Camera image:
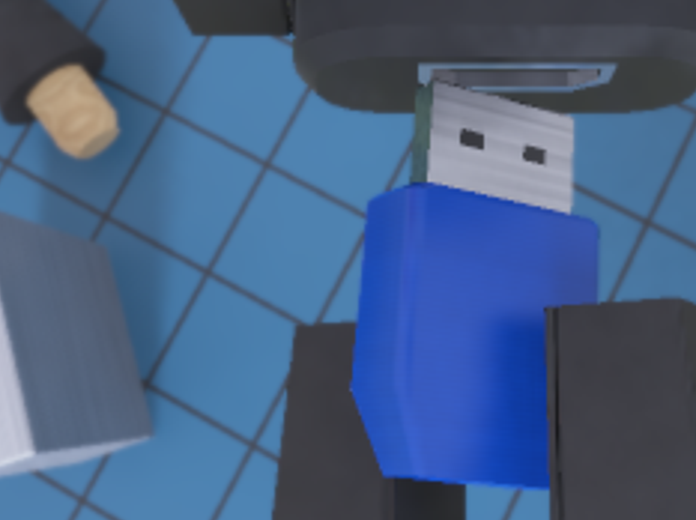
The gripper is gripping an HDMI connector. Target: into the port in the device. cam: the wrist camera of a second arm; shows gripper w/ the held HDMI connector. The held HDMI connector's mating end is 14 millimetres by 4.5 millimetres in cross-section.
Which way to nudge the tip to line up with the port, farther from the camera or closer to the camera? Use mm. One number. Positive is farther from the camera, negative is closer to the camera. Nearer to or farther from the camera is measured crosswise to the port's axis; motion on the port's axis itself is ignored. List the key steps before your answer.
Tip at [490, 103], port at [514, 77]
Gap along the axis ≈ 3.4 mm
Pushed straight in, it lands at [489, 64]
Its miss has a component of 13.4 px closer to the camera
Scale that way ≈ 3.73 px/mm
Offset = 13.4 / 3.73 = 3.6 mm
=> 3.6

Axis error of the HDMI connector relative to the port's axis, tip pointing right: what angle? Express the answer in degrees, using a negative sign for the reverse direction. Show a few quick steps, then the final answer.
Tip at [490, 103]
30 mm back along its center line: [470, 482]
If it were straight, that would be at [499, 483]
The difference has a component of 28.1 px left
At about 13.28 px/mm, that's 28.1 / 13.28 = 2.1 mm
Its tail end leans asin(2.1 / 30) = 4° that way, so its tip points right
=> 4

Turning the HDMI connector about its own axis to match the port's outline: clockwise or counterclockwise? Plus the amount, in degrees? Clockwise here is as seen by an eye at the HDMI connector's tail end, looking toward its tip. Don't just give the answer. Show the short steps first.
Across its tip, its midline runs from [419, 84] to [557, 121]
Matched to the port, that would run from [407, 97] to [574, 109]
So it's rolled about 31° clockwise
=> counterclockwise, 31 deg

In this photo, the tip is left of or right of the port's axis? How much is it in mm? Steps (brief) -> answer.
Tip at [490, 103], port at [514, 77]
Gap along the axis ≈ 3.4 mm
Pushed straight in, it lands at [489, 64]
Its miss has a component of 24.3 px left
Scale that way ≈ 11.69 px/mm
Offset = 24.3 / 11.69 = 2.1 mm
=> left, 2.1 mm

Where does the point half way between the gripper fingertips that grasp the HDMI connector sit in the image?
[501, 320]

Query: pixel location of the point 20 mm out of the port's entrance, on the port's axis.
[521, 310]

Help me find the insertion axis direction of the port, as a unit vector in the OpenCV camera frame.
[0.00, -0.94, 0.35]

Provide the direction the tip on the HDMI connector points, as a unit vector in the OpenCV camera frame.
[0.07, -0.93, 0.36]
